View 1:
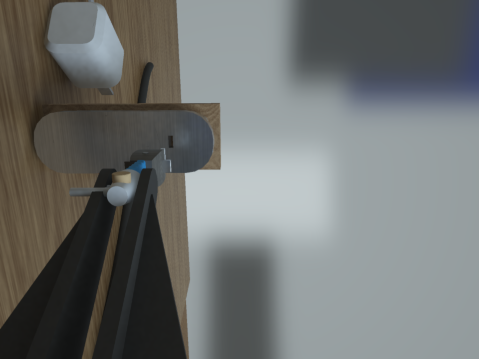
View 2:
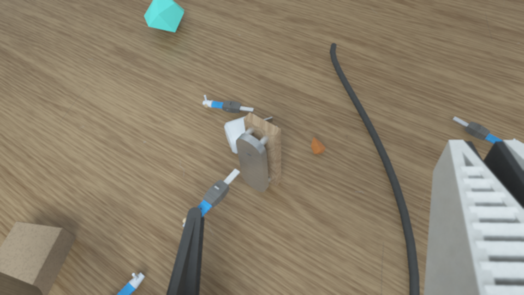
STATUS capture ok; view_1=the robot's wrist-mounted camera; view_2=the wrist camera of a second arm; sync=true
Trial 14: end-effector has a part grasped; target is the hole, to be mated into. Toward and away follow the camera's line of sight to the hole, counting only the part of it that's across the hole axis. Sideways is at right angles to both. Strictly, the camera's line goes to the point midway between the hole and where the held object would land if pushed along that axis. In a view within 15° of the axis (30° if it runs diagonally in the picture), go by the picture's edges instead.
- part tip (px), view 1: (163, 154)
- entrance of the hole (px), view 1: (170, 141)
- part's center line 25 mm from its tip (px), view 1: (148, 168)
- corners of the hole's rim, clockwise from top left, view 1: (168, 135), (172, 135), (173, 147), (168, 147)
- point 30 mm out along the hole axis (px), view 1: (155, 155)
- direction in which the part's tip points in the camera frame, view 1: [-0.01, -0.23, 0.97]
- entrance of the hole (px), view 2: (248, 154)
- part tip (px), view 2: (237, 170)
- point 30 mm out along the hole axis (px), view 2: (223, 182)
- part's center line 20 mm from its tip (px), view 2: (219, 189)
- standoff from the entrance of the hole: 16.3 mm
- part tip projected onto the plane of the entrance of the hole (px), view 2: (250, 155)
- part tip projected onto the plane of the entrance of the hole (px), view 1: (171, 146)
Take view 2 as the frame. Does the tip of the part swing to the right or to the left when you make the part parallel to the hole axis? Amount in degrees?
1° left
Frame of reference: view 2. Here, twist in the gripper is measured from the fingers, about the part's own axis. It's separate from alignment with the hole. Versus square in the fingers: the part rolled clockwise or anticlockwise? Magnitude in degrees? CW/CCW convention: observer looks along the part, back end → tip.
0°
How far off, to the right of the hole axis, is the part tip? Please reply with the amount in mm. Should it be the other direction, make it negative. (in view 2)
+1.8
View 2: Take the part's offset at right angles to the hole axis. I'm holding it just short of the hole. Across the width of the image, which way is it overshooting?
To the right.
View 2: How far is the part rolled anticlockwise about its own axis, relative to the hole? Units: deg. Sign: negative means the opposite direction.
0
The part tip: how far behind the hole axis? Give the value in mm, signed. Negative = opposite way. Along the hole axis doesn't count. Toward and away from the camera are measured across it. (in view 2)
-0.9
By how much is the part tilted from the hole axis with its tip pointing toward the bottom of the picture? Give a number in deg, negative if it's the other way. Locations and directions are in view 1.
+1
